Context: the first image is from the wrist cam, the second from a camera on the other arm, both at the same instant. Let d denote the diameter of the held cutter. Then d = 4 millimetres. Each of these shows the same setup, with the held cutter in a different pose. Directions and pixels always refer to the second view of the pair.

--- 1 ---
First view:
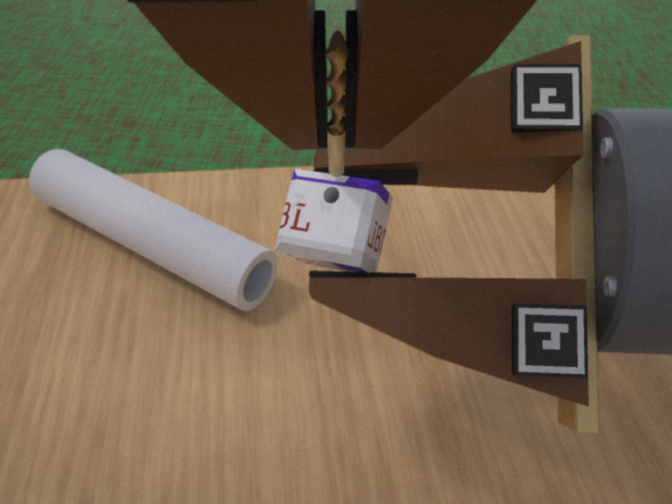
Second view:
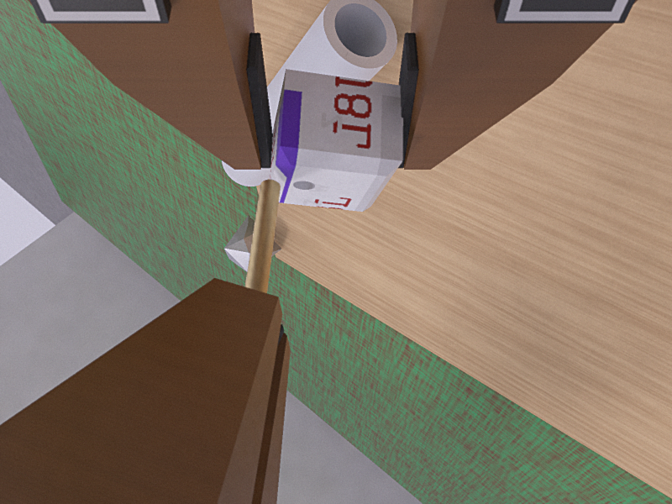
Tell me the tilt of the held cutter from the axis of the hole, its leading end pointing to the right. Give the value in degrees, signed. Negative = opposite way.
+2
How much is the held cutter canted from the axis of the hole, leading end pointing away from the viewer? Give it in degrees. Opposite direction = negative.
+17
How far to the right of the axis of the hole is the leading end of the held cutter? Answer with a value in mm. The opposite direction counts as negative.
-6.6
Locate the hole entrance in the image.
x=304, y=185

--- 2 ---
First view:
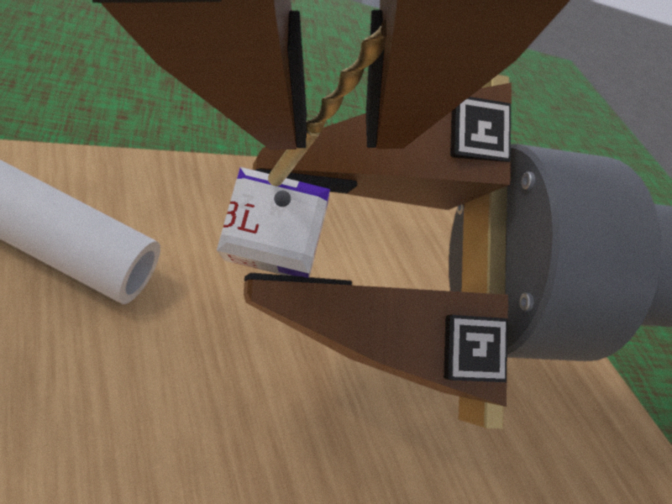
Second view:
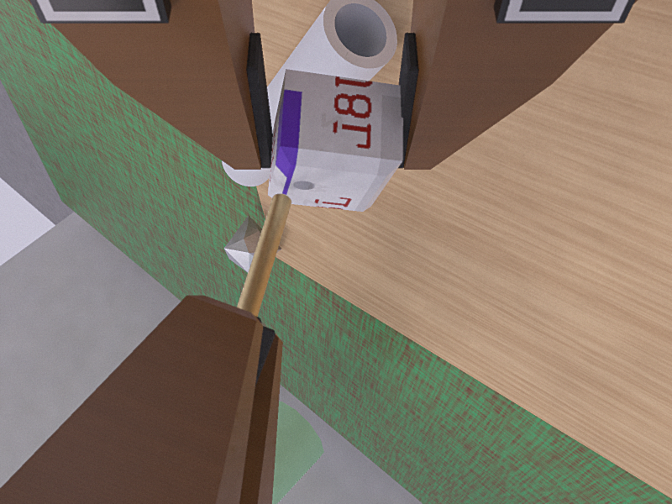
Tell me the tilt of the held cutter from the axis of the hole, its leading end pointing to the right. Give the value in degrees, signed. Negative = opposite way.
+10
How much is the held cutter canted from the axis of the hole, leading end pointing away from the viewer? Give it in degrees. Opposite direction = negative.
+18
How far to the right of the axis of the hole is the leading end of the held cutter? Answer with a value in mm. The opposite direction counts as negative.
-4.2
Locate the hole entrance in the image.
x=304, y=185

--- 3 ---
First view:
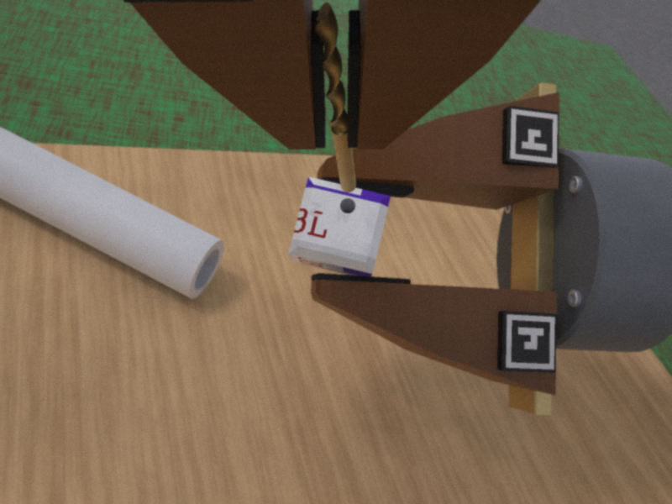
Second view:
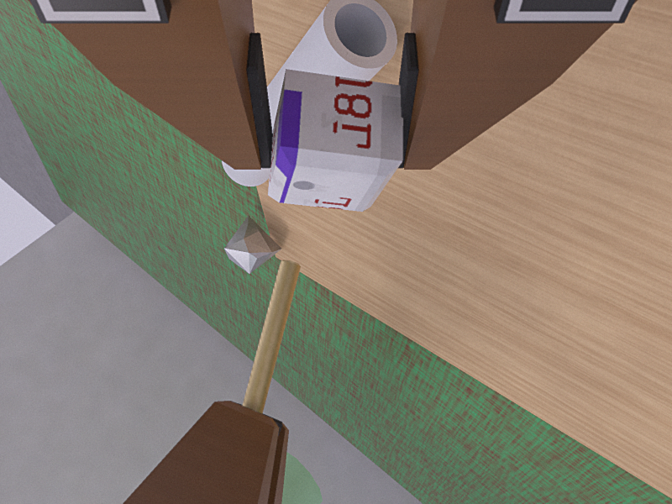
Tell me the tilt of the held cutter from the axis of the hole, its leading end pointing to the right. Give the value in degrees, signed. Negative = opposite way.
+11
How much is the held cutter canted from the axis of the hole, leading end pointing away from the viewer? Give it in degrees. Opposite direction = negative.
-6
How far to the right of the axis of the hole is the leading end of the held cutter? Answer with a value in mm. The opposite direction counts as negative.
-1.6
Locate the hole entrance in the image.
x=304, y=185
